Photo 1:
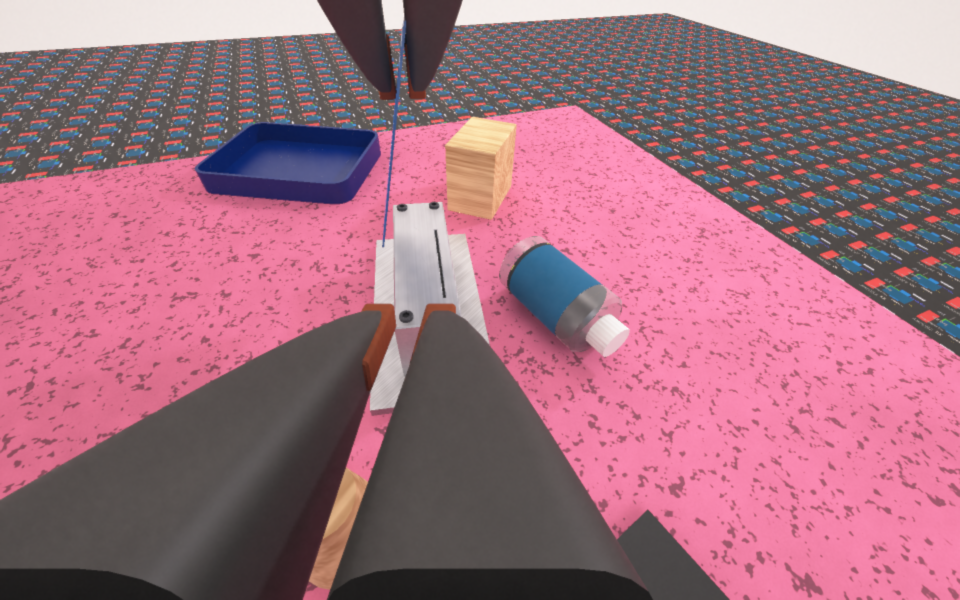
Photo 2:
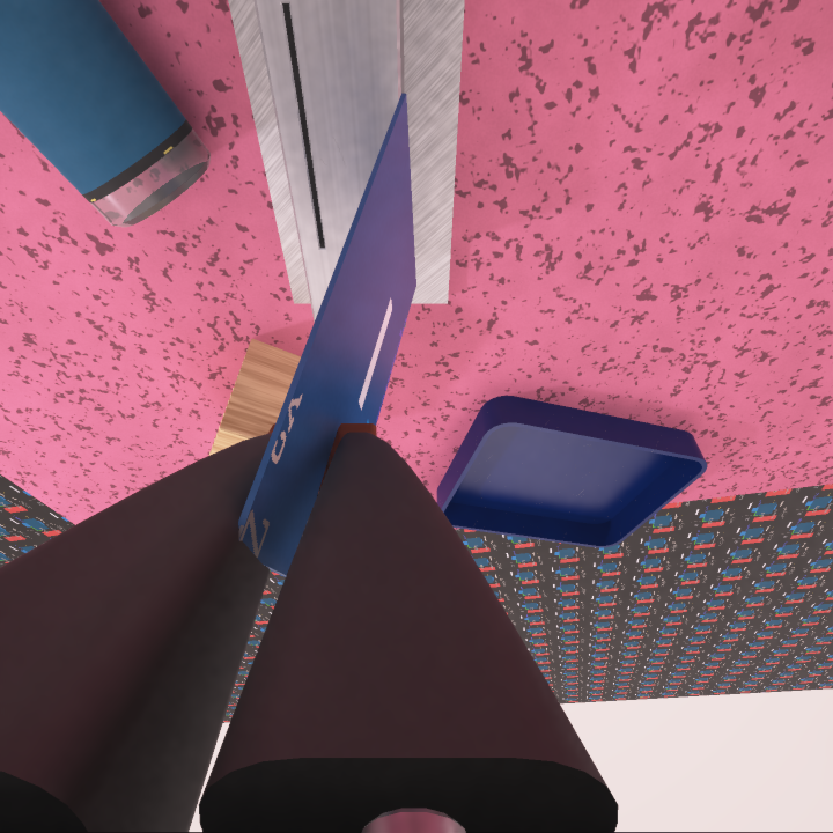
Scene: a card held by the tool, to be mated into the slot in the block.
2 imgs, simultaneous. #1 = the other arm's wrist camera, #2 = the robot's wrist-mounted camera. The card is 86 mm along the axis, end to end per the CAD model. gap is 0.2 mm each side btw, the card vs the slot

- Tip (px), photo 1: (384, 228)
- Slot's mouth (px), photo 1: (439, 260)
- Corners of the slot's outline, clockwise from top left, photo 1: (434, 230), (436, 230), (445, 295), (442, 296)
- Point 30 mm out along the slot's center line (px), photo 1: (436, 210)
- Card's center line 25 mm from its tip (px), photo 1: (389, 177)
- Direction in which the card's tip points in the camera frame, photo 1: [-0.20, 0.88, 0.43]
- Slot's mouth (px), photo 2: (307, 146)
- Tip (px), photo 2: (410, 208)
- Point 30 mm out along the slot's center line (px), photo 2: (285, 200)
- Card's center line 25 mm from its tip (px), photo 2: (384, 291)
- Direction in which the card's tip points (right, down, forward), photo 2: [0.22, -0.89, 0.40]
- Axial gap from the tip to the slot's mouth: 16 mm
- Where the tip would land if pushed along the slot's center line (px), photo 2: (411, 180)
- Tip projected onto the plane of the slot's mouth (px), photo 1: (389, 254)
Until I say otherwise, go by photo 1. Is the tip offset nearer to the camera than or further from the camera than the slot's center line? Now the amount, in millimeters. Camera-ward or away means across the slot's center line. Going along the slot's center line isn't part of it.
9 mm further
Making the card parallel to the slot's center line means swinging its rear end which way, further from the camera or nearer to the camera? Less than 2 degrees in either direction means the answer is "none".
Nearer
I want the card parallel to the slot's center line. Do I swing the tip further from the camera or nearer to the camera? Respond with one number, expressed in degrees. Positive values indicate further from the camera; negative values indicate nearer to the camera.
17
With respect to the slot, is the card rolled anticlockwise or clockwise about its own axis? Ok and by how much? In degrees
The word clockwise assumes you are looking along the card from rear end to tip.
0 degrees
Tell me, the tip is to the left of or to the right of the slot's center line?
Left
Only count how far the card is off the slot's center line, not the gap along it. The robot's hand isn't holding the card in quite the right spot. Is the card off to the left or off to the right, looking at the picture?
It's off to the left.
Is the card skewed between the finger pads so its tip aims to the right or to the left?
Left
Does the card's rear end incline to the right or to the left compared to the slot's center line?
Right
